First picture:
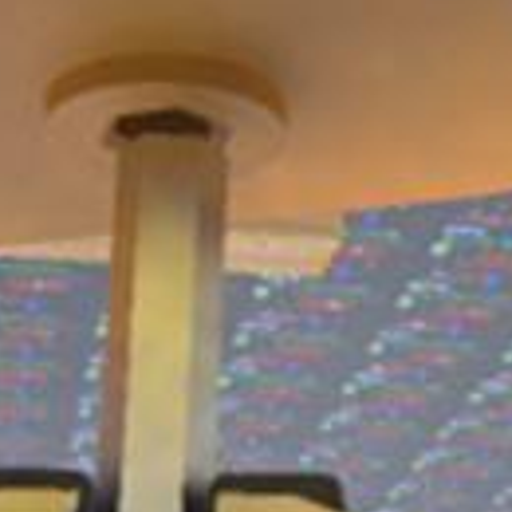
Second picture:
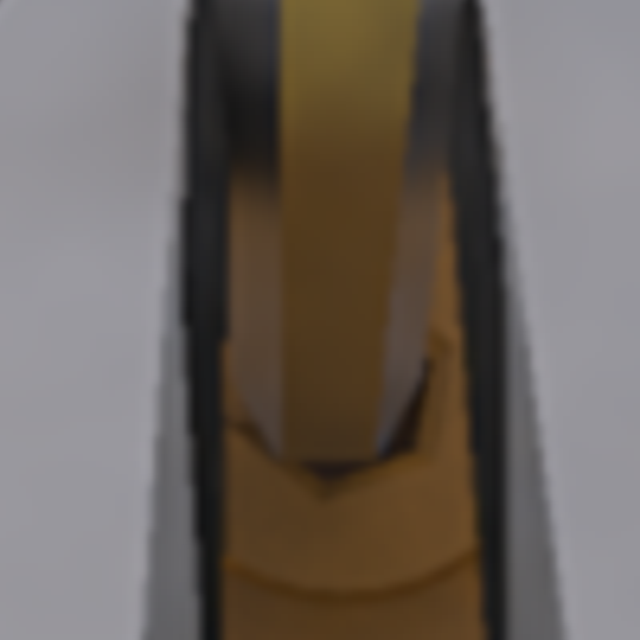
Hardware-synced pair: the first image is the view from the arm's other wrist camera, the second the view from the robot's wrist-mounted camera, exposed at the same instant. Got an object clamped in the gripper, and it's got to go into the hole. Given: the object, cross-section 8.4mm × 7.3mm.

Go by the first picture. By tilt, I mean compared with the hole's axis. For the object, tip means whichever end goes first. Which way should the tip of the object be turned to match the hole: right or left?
Left

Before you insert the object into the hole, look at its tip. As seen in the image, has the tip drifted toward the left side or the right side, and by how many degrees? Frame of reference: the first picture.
The right side, 2 degrees

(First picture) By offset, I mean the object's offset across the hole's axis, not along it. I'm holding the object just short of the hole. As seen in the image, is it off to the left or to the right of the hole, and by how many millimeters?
To the right, 0.7 mm

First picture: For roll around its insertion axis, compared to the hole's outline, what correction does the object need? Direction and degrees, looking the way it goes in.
Counterclockwise 19°
